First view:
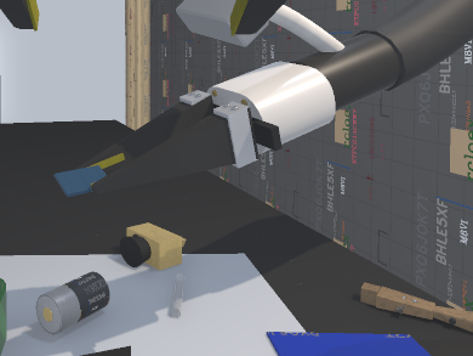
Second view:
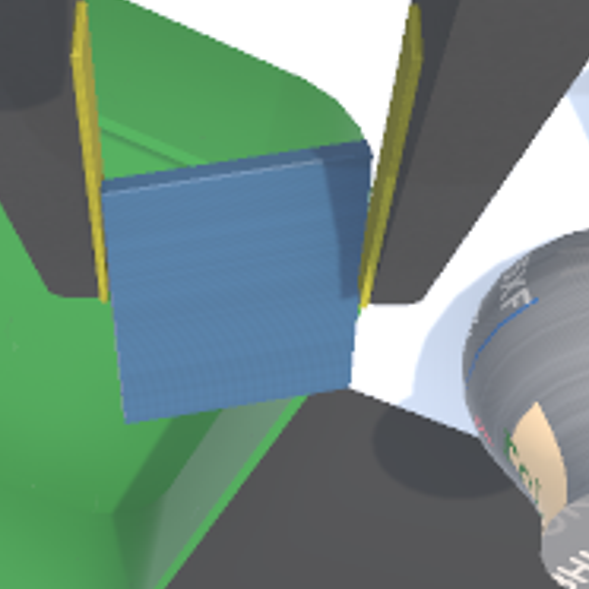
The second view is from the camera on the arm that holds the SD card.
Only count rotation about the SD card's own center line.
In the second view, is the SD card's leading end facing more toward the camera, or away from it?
away

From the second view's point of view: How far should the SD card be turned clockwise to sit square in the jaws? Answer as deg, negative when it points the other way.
+13
